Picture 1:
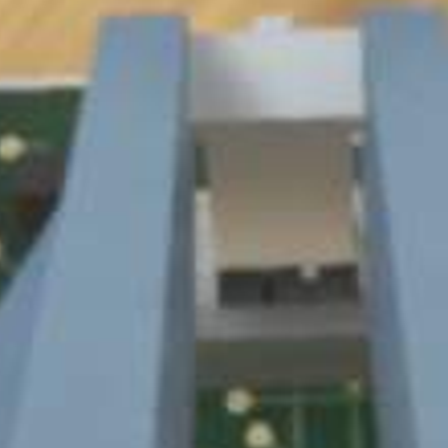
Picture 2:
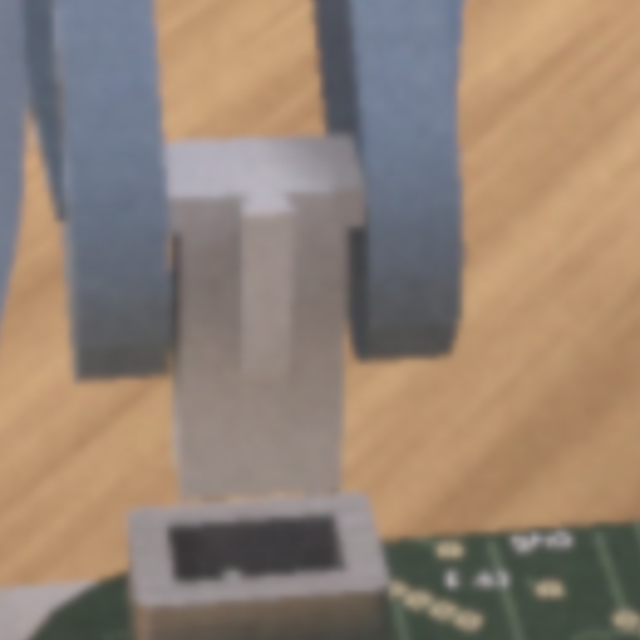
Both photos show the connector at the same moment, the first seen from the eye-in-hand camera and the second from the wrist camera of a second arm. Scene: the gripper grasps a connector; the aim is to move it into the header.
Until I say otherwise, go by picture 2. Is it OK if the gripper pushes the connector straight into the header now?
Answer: No. Tilt the connector's top 3 degrees away from the camera, pivoting on its tip. Then slide it straight in.
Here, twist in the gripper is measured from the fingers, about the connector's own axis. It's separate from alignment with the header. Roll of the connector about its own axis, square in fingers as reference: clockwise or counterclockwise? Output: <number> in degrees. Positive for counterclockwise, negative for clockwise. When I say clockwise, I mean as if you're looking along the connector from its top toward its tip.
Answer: 0
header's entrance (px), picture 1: x=288, y=262
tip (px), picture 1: x=285, y=229
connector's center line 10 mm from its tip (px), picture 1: x=280, y=143
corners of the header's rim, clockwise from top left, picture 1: x=215, y=221, x=358, y=217, x=362, y=303, x=216, y=307
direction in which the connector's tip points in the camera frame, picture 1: [0.01, 0.53, 0.85]
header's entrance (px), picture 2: x=255, y=548
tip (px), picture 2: x=256, y=471
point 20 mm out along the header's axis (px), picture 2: x=249, y=188
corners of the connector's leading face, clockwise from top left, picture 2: x=172, y=448, x=330, y=440, x=342, y=495, x=179, y=504
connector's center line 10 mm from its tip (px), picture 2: x=258, y=298
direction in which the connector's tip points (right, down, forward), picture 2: [-0.04, 0.91, 0.42]
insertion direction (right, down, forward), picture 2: [-0.01, 0.93, 0.37]
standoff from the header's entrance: 4.4 mm
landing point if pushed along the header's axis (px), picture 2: x=257, y=548
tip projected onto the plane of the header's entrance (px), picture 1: x=286, y=261
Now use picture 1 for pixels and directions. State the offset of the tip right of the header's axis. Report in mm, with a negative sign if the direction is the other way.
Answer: -0.1
